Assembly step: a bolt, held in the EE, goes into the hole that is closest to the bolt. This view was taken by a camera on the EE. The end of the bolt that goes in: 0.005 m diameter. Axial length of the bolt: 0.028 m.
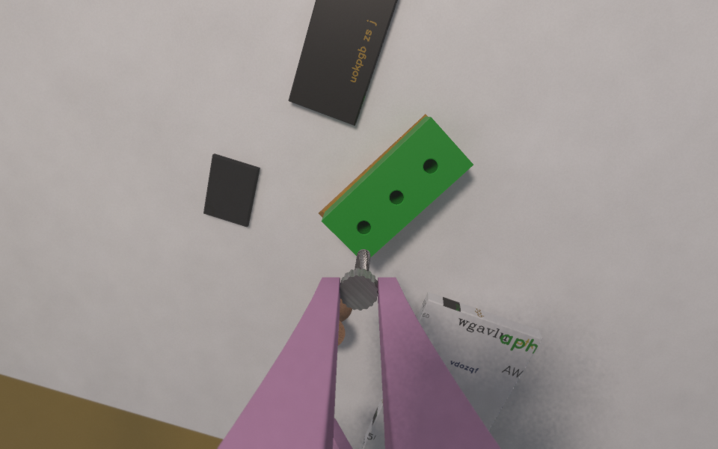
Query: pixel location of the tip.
(363, 255)

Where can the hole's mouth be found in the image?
(363, 227)

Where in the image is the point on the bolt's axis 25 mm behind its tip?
(359, 288)

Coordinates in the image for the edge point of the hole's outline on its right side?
(370, 227)

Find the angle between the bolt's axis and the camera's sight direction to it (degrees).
25°

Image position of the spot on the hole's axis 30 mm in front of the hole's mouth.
(363, 249)

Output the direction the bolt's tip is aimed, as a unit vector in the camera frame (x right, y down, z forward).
[0.07, -0.35, 0.94]

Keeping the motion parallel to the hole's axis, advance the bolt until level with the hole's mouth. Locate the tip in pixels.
(364, 229)

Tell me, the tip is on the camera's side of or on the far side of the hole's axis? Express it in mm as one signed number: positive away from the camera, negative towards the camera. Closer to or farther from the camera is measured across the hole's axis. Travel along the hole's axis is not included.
+0.8

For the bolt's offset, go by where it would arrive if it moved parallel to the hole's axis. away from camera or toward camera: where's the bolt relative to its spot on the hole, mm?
away from camera, 0.8 mm

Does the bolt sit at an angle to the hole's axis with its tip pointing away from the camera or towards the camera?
towards
